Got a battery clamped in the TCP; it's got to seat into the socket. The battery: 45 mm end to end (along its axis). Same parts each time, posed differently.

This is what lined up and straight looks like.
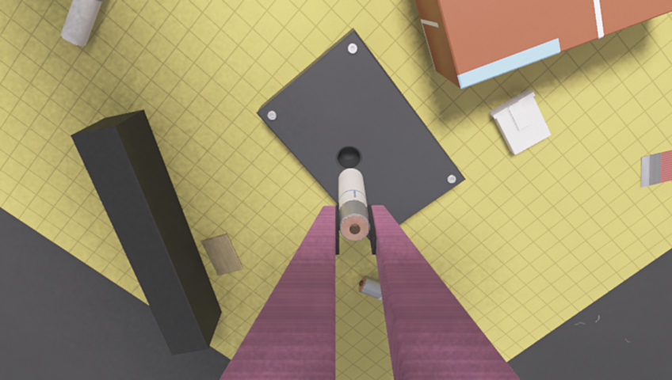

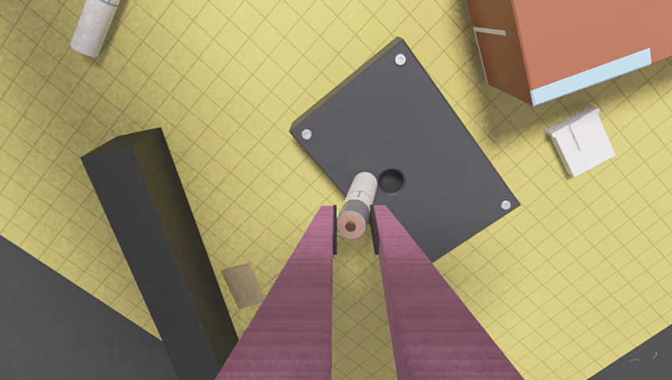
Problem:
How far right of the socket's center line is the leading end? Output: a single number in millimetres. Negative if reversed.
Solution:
-11
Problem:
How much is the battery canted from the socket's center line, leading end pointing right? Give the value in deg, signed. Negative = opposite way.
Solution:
+9

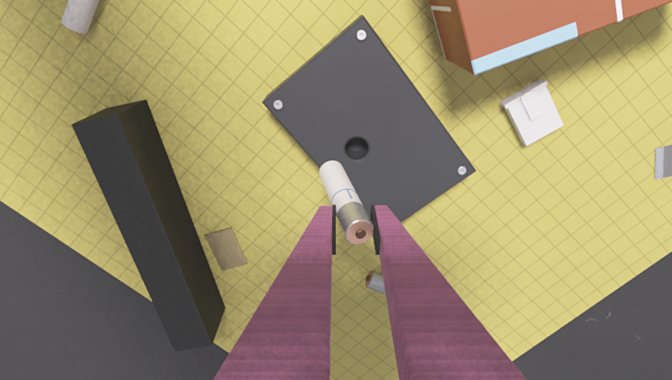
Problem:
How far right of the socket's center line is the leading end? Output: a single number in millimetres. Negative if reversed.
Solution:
-12
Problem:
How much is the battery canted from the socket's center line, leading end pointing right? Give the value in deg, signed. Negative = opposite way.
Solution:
-13
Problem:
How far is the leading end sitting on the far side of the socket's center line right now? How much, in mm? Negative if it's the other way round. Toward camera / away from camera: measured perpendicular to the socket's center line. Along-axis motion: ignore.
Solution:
+1

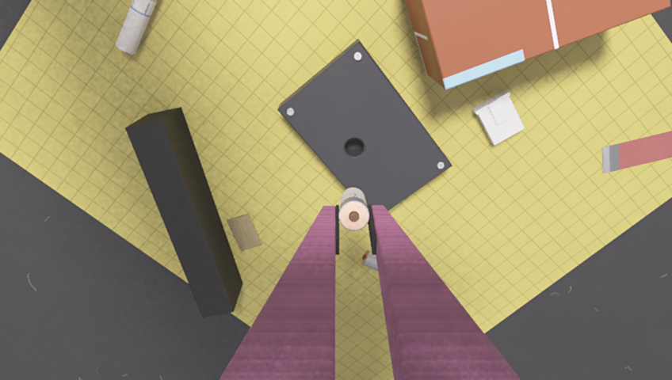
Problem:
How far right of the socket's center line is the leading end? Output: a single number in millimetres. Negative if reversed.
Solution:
-3
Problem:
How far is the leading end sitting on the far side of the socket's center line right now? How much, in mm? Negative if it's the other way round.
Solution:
0

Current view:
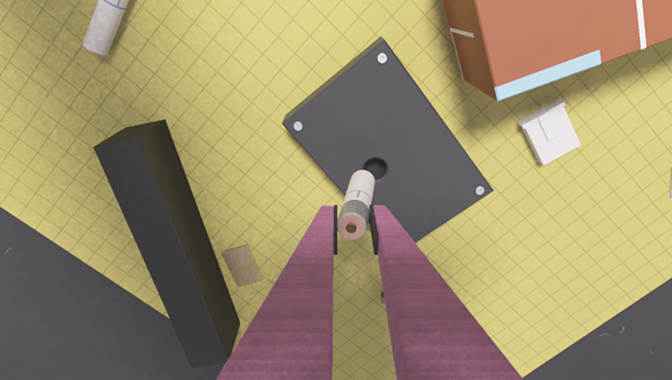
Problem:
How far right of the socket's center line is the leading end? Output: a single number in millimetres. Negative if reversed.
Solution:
-7
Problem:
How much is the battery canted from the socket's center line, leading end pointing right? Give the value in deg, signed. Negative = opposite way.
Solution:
+8
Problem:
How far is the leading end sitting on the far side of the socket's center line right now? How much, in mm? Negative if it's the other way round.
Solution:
-4

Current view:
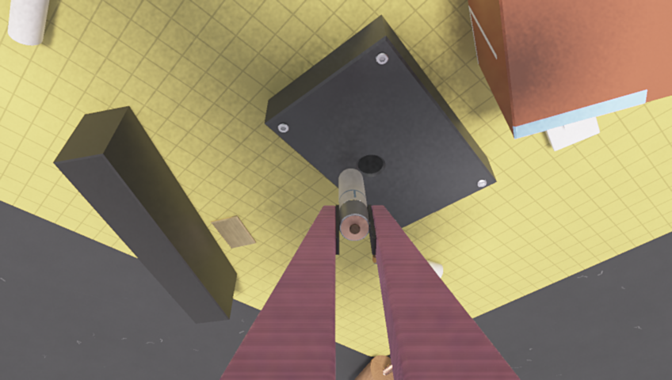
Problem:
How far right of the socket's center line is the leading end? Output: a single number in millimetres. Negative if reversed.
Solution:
-9
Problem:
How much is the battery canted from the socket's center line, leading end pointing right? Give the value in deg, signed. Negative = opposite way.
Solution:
-1
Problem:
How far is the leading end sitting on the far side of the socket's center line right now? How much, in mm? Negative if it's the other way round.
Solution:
+2

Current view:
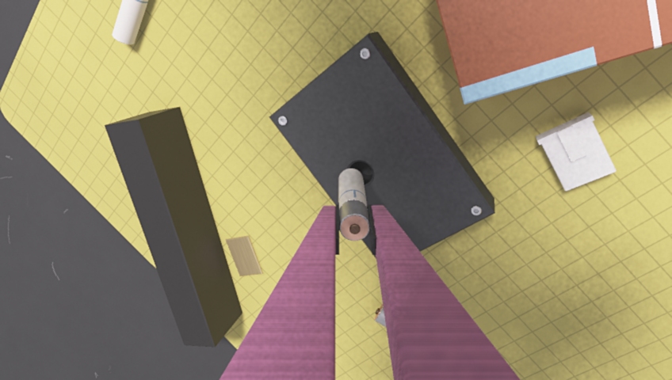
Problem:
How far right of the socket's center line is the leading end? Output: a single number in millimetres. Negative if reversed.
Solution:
-2
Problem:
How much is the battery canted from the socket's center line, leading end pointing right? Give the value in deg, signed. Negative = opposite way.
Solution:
-18
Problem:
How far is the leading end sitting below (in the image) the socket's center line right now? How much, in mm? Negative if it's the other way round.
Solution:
0

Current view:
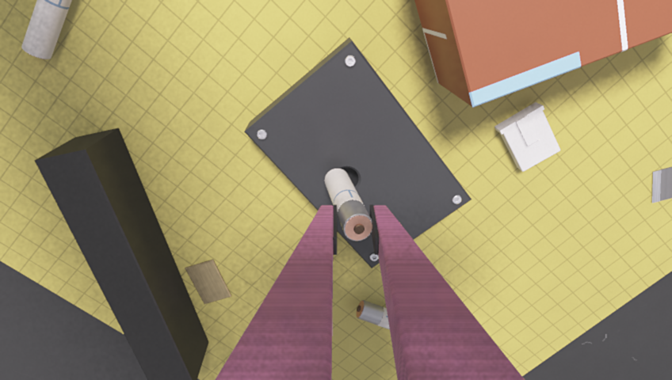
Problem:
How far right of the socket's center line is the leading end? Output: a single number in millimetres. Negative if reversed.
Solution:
-4
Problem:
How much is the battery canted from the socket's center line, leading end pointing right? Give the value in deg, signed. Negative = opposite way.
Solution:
-7
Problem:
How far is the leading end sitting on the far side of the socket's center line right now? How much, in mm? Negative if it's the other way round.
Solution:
-4
